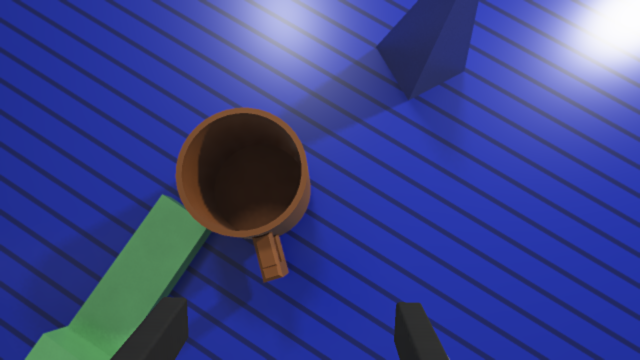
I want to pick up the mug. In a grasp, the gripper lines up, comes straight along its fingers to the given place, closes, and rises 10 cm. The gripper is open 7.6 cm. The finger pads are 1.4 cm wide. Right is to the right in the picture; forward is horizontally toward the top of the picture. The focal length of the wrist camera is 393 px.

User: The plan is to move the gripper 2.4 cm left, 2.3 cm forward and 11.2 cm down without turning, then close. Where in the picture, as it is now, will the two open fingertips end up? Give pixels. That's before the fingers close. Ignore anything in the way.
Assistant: (209, 252) and (324, 254)

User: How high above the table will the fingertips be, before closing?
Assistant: 4.1 cm

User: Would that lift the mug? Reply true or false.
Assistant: true
